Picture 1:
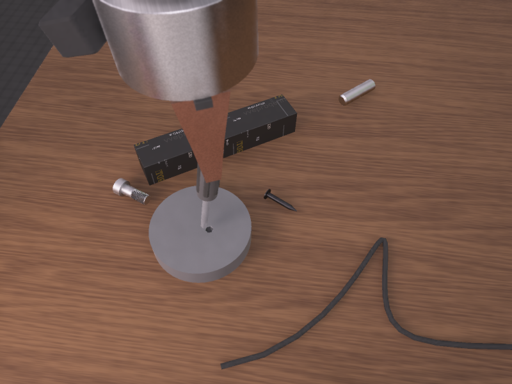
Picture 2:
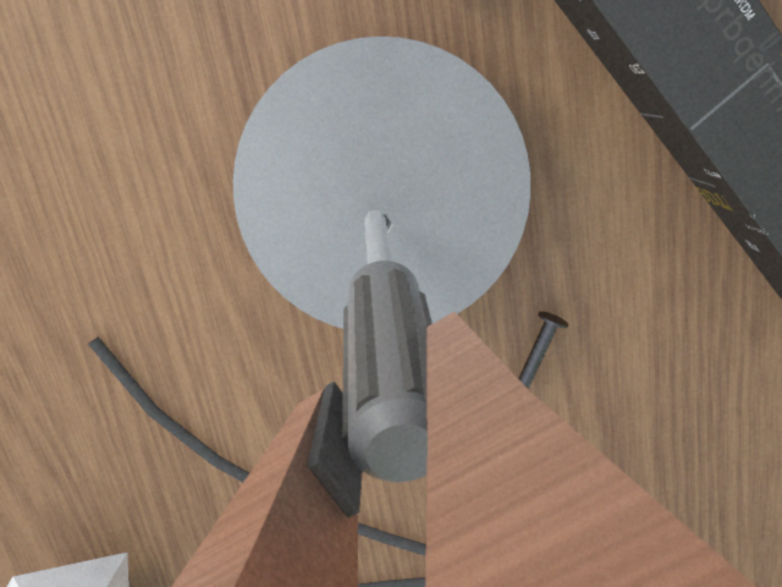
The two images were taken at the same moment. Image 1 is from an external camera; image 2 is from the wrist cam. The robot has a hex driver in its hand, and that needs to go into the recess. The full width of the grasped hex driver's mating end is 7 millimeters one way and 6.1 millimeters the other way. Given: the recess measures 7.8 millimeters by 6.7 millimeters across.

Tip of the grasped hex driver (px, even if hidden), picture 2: (374, 218)
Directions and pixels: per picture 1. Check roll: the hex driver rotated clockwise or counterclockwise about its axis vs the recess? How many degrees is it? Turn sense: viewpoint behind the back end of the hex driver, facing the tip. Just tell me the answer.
1.3 degrees counterclockwise
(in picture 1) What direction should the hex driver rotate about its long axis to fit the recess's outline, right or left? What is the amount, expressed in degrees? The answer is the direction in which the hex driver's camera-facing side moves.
1.3 degrees left
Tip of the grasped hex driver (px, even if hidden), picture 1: (204, 225)
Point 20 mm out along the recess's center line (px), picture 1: (207, 218)
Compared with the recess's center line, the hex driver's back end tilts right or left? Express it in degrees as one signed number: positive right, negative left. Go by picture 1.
+7.7
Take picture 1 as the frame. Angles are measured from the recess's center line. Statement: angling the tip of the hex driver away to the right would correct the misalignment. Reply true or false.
true
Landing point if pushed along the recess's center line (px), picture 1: (204, 230)
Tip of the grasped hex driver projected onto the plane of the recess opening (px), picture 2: (374, 213)
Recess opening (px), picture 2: (380, 224)
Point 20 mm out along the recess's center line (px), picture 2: (381, 238)
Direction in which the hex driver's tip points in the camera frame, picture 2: [-0.06, -0.45, 0.89]
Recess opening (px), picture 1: (209, 229)
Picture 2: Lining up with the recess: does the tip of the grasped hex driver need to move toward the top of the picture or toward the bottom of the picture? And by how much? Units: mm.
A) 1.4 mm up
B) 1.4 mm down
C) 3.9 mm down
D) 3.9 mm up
C
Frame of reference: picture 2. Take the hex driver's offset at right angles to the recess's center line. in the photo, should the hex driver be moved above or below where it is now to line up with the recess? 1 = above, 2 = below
2
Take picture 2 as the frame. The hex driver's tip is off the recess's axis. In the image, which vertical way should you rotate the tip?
Down
